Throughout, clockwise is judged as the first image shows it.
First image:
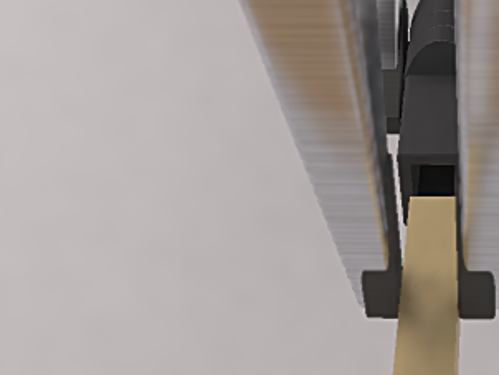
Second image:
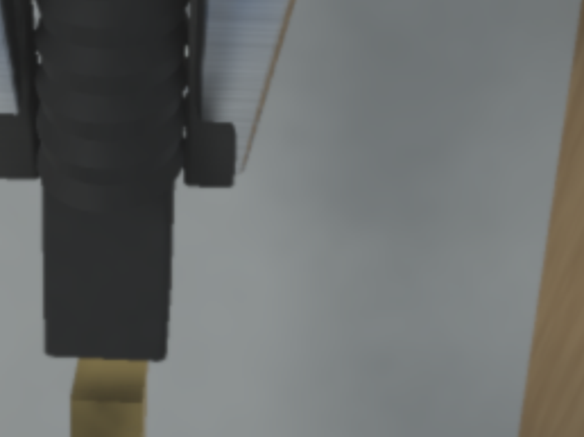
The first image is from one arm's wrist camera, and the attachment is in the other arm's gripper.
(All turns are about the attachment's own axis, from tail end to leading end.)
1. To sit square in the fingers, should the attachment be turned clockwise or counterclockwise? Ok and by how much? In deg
0 deg
